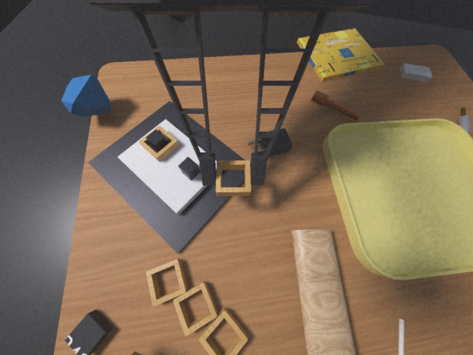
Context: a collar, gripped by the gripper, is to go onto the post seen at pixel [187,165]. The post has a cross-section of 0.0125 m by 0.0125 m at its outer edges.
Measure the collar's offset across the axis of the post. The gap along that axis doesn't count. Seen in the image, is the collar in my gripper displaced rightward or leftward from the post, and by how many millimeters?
Rightward, 34 mm

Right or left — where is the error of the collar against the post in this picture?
Right

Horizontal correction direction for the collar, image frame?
left

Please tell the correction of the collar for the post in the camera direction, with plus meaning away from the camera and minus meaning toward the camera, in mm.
+27 mm

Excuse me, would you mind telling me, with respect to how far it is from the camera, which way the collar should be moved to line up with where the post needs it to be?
Farther from the camera

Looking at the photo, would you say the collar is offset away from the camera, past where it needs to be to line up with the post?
No
